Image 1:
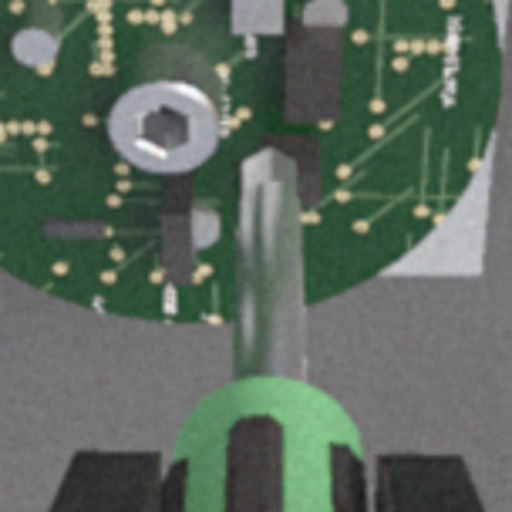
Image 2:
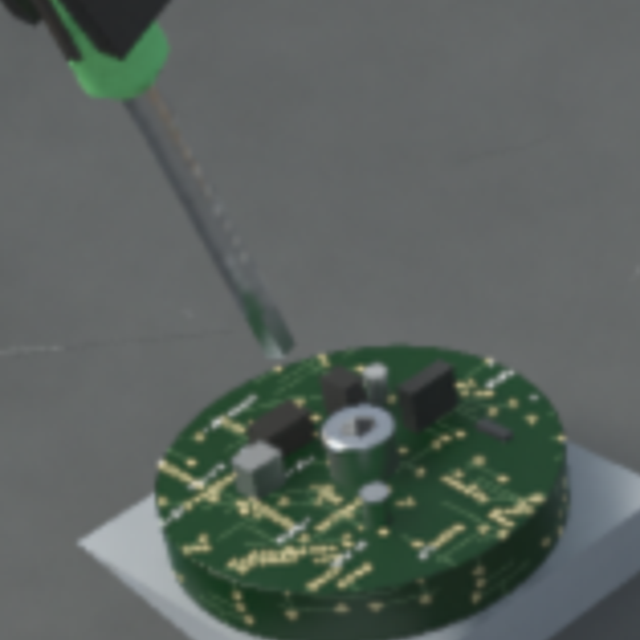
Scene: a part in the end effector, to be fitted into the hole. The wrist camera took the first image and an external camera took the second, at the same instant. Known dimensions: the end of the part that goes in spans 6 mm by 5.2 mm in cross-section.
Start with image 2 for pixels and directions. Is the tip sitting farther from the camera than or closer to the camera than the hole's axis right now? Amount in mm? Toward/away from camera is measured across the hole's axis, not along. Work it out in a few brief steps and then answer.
Image 2: tip at x=280, y=348, hole at x=357, y=425
Image 1: tip at x=270, y=174, hole at x=164, y=131
Let g be the gap along the axis, d the offset away from image 2's camera, and s the offset to the right in image 2
s ≈ -10.3 mm
In image 2 it looks 14.7 mm out along the axis: 0.83 g + 0.56 d + 0.01 s = 14.7
In image 1 it looks 11.1 mm across the axis (right is positive): 0.86 d - 0.51 s = 11.1
Solving: g = 13.2 mm, d = 6.8 mm
Answer: 6.8 mm farther

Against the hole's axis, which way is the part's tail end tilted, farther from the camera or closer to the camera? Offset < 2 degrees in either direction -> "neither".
closer

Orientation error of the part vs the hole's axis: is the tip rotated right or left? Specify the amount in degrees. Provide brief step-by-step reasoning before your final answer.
Tip at x=280, y=348
50 mm back along its center line: x=153, y=115
If it were straight, that would be at x=223, y=62
The difference has a component of 78.3 px left
At about 6.68 px/mm, that's 78.3 / 6.68 = 11.7 mm
Its tail end leans asin(11.7 / 50) = 14° that way, so its tip points right
Answer: 14 degrees right

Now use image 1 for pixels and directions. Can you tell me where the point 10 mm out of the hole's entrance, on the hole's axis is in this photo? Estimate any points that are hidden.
x=160, y=186

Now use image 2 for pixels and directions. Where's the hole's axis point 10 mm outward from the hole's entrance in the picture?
x=349, y=375

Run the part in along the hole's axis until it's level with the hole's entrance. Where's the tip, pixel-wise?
x=293, y=414

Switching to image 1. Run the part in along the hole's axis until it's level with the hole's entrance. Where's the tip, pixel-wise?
x=271, y=99
